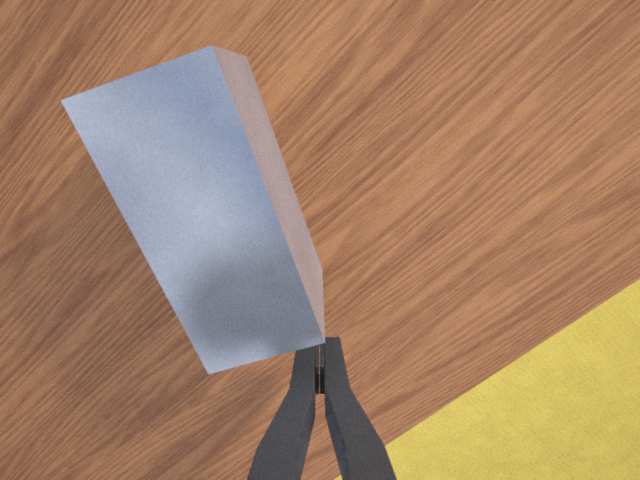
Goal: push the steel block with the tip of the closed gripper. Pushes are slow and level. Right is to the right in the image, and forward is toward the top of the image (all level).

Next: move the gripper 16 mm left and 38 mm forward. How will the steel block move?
It slides along with almost no turn.
